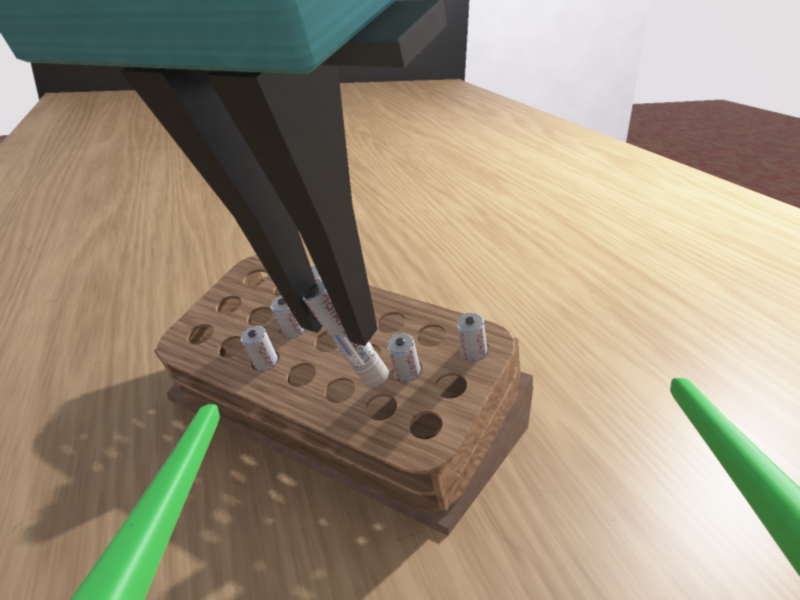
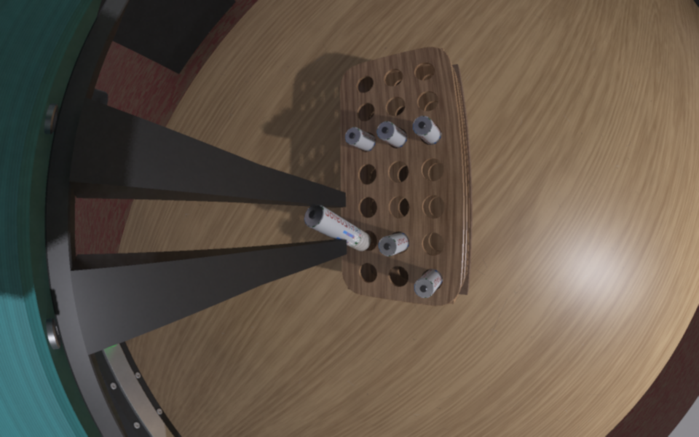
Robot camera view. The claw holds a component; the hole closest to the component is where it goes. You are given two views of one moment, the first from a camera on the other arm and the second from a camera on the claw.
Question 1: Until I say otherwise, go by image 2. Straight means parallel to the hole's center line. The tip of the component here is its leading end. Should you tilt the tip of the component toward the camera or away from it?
toward

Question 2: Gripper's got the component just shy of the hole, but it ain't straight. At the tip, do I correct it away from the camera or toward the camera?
Toward

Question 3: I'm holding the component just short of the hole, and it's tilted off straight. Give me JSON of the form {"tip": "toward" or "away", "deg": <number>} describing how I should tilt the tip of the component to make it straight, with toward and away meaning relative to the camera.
{"tip": "toward", "deg": 6}

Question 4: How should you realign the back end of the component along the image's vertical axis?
Tilt it down

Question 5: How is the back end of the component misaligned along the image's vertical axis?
Tilted up

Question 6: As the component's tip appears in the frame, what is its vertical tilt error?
Tip tilted down

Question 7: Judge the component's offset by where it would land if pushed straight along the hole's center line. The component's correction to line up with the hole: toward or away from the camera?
Away

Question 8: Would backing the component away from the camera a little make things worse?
No
